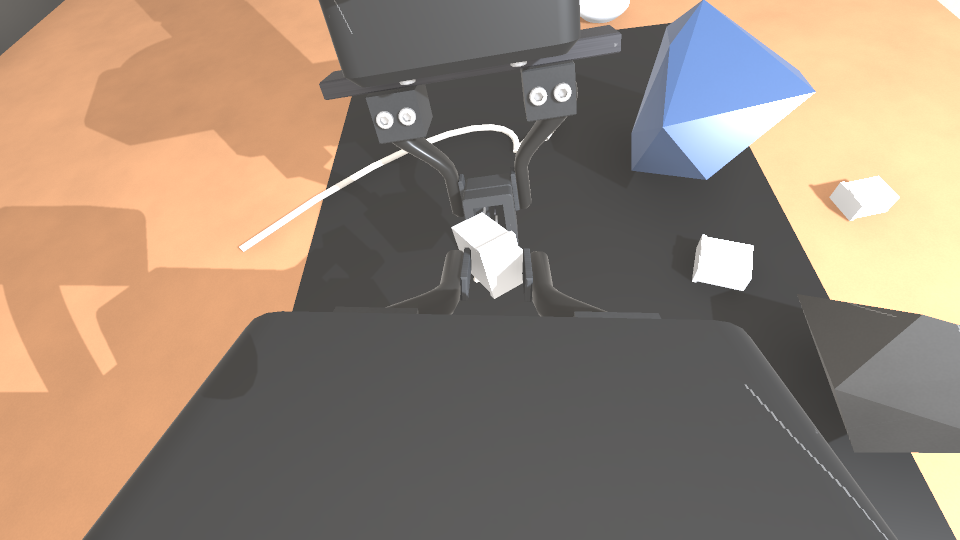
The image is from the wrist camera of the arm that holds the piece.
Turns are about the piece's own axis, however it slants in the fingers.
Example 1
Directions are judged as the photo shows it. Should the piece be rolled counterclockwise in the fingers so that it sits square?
no
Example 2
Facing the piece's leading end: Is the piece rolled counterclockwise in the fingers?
no
